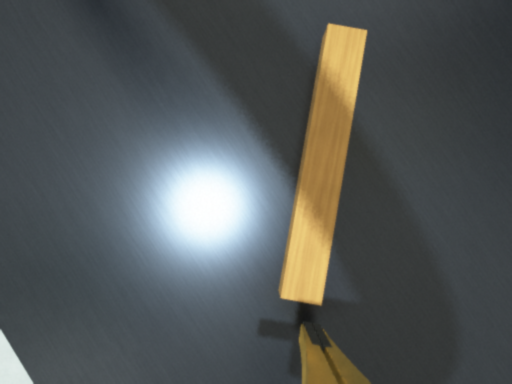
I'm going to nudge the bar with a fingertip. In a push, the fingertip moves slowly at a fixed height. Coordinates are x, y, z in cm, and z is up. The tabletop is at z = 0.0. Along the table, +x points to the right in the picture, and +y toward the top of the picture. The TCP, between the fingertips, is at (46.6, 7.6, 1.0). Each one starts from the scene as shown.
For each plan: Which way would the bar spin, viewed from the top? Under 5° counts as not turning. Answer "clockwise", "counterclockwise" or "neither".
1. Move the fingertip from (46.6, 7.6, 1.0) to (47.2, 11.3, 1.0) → neither
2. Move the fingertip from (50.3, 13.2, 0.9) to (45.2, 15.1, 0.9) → clockwise
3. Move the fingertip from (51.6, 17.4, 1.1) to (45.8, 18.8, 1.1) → clockwise
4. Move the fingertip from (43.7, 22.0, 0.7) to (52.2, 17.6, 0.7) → clockwise
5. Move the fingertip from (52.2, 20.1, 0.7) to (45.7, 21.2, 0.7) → counterclockwise
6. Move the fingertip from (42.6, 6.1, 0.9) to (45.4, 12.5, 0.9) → neither
